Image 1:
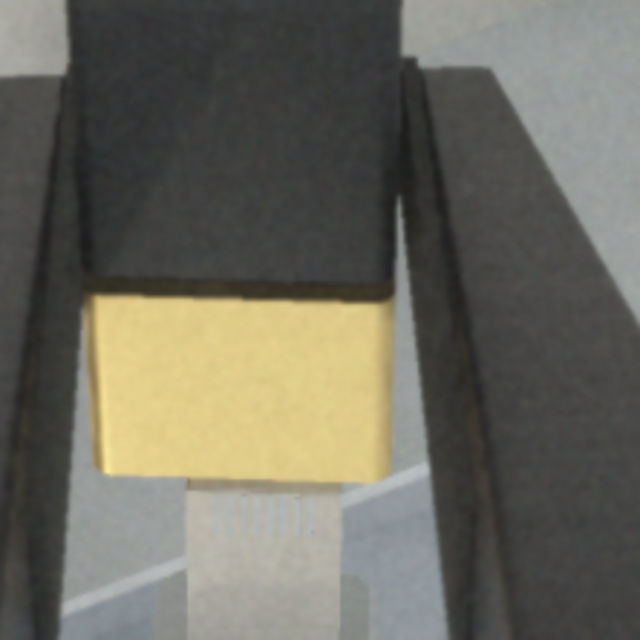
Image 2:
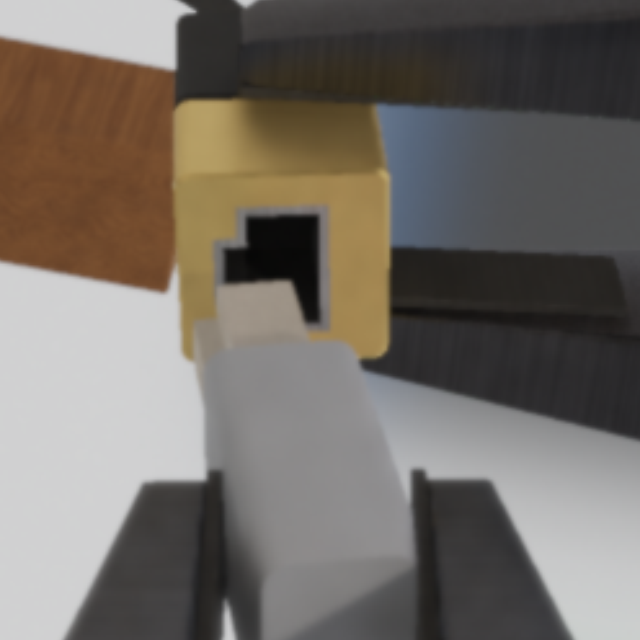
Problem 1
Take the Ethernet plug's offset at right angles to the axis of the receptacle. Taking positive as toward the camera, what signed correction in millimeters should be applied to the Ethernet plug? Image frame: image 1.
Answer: +3.0 mm
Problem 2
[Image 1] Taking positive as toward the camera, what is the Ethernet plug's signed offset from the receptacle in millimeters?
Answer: -3.0 mm
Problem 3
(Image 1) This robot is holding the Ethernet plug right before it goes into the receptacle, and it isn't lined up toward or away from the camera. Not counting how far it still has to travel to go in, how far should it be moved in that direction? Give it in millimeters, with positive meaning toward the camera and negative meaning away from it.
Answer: +3.0 mm
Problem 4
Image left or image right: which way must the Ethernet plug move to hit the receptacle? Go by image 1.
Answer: Image left
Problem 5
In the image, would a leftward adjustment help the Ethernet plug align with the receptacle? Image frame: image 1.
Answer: Yes
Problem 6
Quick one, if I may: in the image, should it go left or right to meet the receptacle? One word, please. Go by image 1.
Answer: left
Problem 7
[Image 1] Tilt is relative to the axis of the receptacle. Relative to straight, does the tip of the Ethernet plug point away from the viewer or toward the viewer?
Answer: away
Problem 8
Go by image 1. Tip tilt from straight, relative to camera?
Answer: 6.6° away from the camera.
